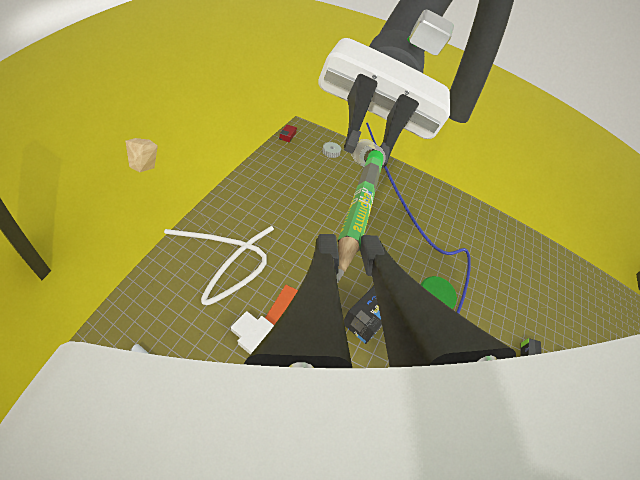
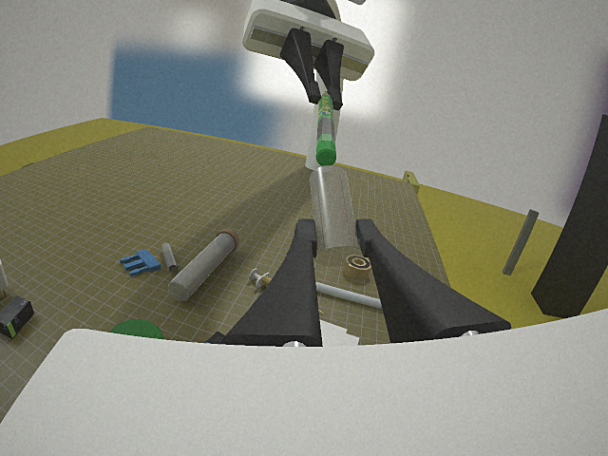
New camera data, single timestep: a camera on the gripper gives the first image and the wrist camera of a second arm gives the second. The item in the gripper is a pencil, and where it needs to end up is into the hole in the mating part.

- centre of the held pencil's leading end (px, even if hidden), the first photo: (376, 157)
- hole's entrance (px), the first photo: (372, 157)
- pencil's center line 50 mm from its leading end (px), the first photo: (365, 191)
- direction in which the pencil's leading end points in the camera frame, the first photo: [0.26, -0.55, 0.79]
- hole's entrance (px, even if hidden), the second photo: (328, 177)
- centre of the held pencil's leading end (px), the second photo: (326, 158)
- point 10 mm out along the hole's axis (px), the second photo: (325, 161)
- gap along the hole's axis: 10.4 mm
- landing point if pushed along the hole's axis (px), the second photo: (328, 174)
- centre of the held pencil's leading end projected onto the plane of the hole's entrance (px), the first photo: (373, 155)
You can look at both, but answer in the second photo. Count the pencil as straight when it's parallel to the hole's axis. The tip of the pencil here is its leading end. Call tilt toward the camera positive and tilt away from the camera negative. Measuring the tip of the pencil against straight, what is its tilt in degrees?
+22°
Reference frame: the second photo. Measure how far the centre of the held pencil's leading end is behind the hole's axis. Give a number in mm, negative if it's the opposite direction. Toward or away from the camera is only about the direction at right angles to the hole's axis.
-1.7
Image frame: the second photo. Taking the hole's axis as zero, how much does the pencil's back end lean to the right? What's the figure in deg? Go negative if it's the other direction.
4
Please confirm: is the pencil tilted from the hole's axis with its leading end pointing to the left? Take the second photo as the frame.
yes
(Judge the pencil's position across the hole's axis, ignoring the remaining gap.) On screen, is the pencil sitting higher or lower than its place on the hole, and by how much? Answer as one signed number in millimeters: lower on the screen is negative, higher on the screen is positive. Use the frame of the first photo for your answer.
+1.6 mm
